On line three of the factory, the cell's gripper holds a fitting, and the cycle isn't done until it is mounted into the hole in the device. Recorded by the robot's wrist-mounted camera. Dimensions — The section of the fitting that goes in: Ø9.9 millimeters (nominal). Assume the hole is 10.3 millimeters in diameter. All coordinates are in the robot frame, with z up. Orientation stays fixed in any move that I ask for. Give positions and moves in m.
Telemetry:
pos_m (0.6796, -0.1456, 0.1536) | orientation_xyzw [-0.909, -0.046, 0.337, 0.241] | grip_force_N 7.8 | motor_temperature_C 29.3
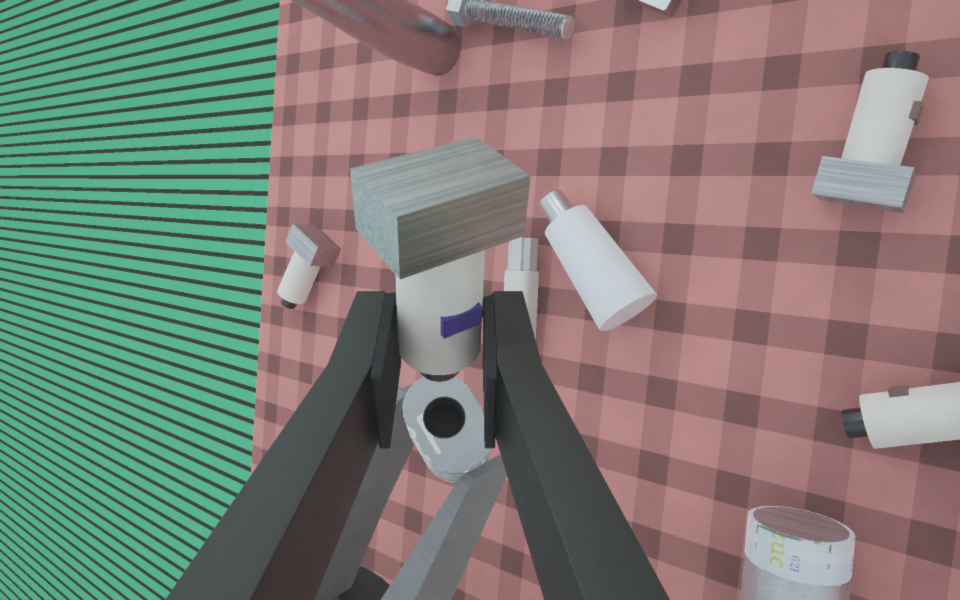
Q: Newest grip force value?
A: 7.8 N
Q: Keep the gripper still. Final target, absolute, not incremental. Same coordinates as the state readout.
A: (0.6796, -0.1456, 0.1536)
